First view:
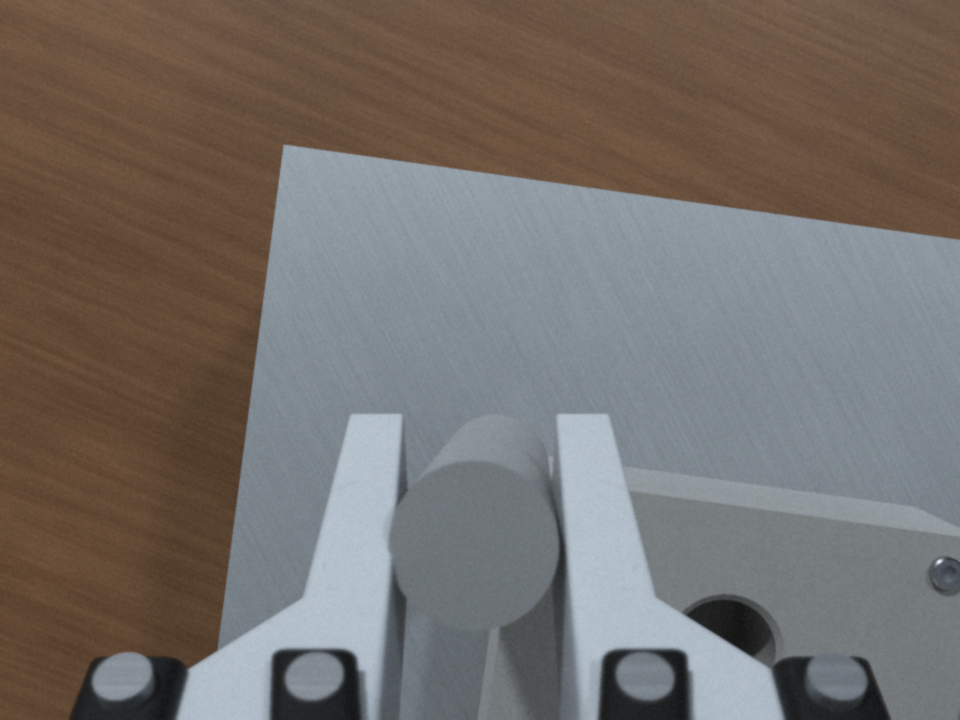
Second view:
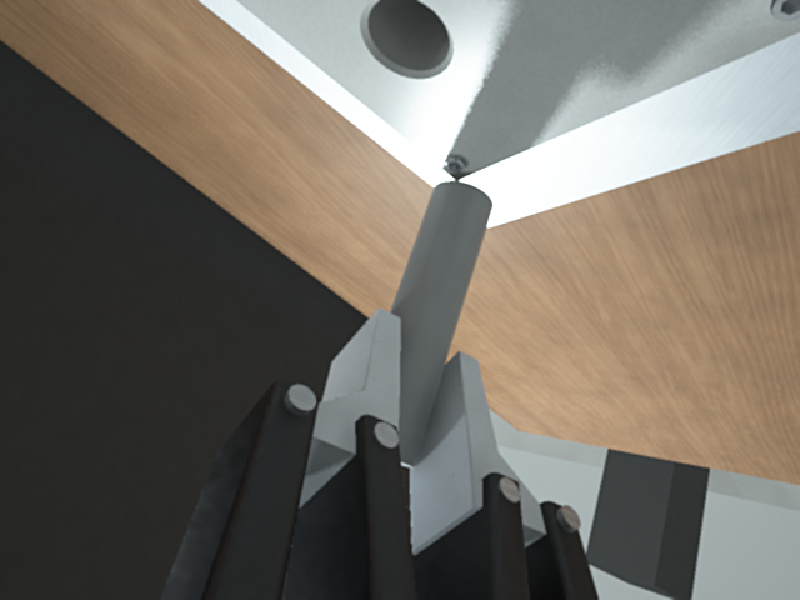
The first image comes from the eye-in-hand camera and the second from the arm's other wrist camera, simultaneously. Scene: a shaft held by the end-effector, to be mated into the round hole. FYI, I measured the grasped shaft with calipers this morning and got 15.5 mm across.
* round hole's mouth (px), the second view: (406, 39)
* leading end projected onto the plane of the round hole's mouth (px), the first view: (495, 465)
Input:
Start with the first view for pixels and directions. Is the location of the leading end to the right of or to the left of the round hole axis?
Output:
left
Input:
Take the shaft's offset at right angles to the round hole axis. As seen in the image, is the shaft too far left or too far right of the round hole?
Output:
Too far left
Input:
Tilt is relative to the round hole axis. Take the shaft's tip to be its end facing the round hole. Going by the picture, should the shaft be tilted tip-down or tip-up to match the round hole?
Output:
tip-up
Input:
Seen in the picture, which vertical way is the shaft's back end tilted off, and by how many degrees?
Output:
Up, 1.7°
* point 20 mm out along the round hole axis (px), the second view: (367, 123)
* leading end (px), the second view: (462, 199)
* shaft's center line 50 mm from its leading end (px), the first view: (480, 520)
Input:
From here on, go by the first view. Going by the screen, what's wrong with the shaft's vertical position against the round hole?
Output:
It's high
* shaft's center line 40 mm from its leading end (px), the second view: (413, 348)
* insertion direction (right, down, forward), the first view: [0.00, -0.05, 1.00]
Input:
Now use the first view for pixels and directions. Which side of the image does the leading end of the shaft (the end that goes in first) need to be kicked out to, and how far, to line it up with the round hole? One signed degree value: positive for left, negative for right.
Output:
2.6°
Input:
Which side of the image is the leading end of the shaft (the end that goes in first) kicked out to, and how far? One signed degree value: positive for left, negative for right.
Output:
-2.6°
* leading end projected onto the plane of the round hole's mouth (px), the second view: (465, 192)
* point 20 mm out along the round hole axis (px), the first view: (756, 699)
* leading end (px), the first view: (495, 467)
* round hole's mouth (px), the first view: (724, 654)
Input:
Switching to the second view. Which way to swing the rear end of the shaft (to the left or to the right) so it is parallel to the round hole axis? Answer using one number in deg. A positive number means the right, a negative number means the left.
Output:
-1.9
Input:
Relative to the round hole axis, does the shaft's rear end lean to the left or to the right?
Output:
right
